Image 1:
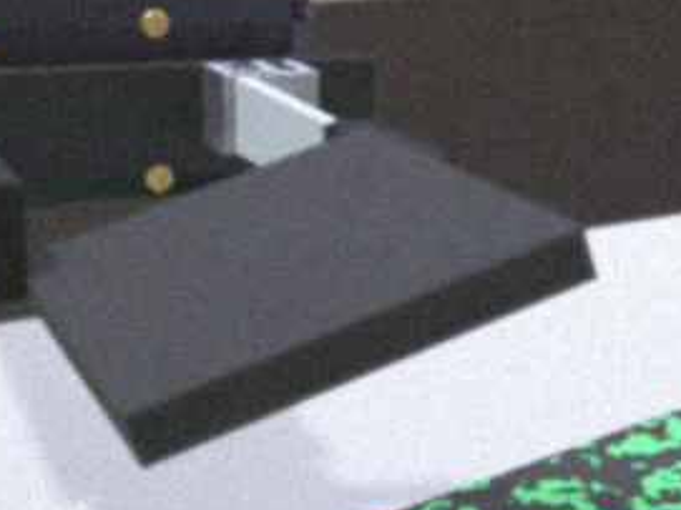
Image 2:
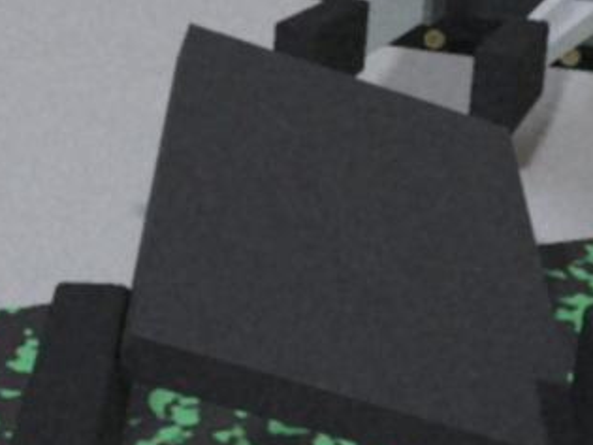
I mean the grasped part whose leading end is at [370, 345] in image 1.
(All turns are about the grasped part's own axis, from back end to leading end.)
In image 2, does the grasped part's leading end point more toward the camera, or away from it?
away
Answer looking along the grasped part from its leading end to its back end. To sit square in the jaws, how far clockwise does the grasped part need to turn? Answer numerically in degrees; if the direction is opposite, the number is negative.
18
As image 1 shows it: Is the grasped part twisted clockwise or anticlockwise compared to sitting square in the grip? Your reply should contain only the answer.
anticlockwise
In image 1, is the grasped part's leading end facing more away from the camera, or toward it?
toward
